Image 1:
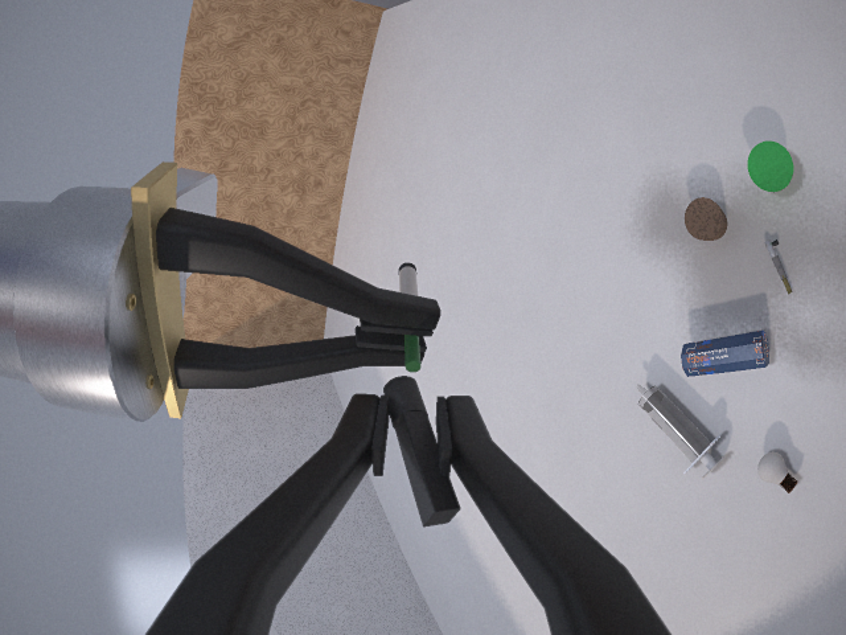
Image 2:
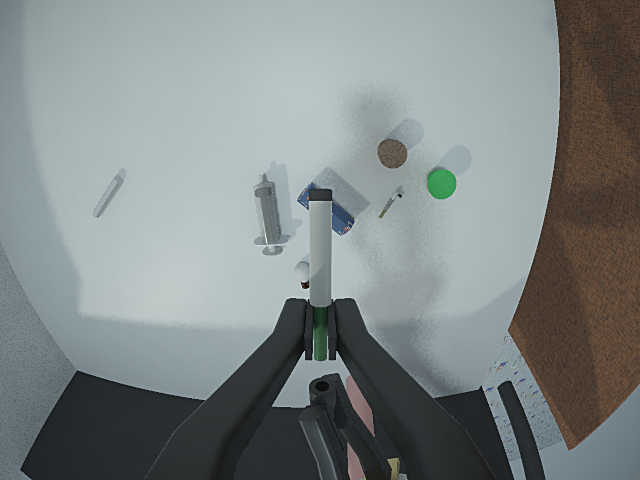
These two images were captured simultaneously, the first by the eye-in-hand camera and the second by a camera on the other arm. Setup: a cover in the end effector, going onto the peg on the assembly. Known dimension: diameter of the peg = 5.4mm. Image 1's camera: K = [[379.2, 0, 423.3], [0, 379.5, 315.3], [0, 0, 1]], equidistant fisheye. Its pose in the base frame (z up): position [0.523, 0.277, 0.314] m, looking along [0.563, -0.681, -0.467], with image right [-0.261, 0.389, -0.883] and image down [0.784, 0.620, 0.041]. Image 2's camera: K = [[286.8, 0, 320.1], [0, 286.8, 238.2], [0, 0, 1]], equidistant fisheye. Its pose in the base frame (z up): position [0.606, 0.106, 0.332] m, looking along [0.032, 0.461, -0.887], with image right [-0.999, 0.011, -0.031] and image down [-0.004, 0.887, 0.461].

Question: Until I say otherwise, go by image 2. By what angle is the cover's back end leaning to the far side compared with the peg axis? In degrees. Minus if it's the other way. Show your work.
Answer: Leading end at [322, 386]
10 mm back along its center line: [322, 400]
If it were straight, that would be at [322, 404]
The difference has a component of 3.0 px to the far side
At about 1.44 px/mm, that's 3.0 / 1.44 = 2.1 mm
Its back end leans asin(2.1 / 10) = 12° that way, so its leading end points to the near side
So: 12
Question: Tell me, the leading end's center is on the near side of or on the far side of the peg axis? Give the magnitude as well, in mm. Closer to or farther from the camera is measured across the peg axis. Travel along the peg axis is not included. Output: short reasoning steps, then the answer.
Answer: Image 2: leading end at [322, 386], peg at [320, 357]
Image 1: leading end at [400, 387], peg at [413, 367]
Let g be the gap along the axis, d the offset away from image 2's camera, and s the offset to the right in image 2
s ≈ 0.7 mm
In image 2 it looks 11.9 mm out along the axis: 0.85 g - 0.52 d = 11.9
In image 1 it looks -4.5 mm across the axis (right is positive): 0.95 d + 0.31 s = -4.5
Solving: g = 11.0 mm, d = -5.0 mm
So: near side, 5.0 mm
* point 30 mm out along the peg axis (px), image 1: [417, 439]
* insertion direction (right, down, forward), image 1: [-0.06, -0.60, 0.80]
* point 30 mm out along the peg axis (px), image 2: [320, 411]
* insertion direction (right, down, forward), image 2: [0.00, -0.99, -0.13]
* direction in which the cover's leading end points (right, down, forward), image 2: [-0.02, -0.94, -0.33]
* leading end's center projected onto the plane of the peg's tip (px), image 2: [322, 364]
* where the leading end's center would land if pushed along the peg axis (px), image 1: [399, 363]
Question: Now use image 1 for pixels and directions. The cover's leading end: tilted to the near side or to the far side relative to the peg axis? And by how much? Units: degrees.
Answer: near side, 3 degrees
